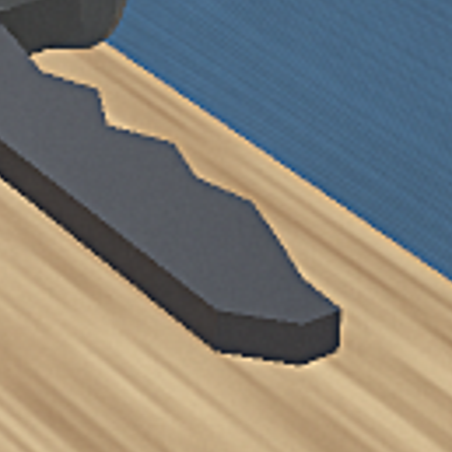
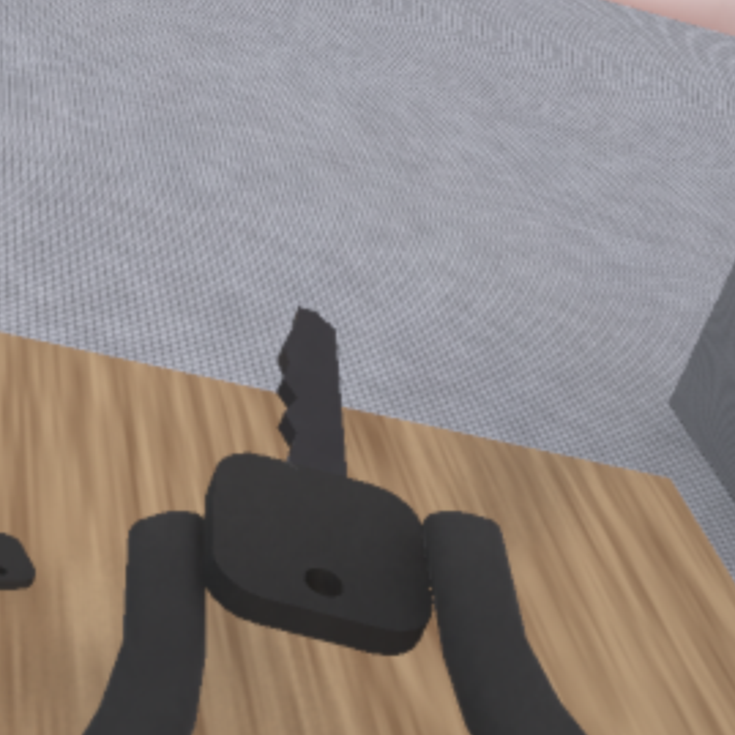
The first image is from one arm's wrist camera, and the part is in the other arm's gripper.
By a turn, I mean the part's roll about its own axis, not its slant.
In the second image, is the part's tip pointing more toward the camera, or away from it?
Away
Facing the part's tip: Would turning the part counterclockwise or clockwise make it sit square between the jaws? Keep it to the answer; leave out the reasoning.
Clockwise
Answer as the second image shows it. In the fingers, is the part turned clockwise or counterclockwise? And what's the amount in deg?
17° clockwise
